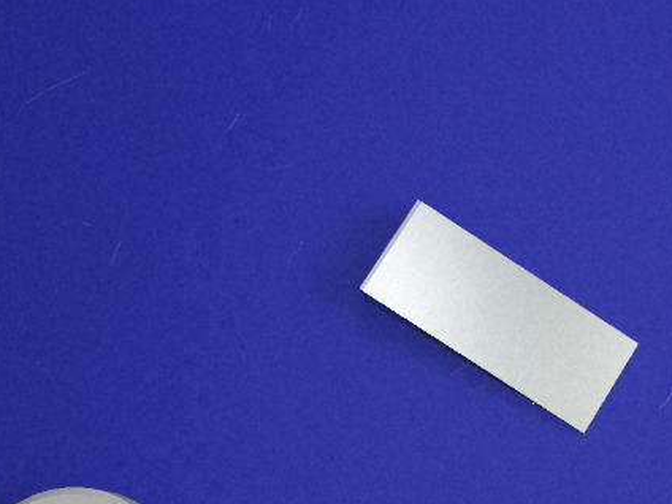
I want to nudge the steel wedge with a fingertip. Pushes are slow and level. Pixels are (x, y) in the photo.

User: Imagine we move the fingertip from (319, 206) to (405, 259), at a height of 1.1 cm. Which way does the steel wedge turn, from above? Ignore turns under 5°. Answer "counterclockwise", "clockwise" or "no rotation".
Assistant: no rotation

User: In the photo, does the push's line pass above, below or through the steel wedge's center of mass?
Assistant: Through it

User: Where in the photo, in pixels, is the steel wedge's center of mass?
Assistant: (472, 301)

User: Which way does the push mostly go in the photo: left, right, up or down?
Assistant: right
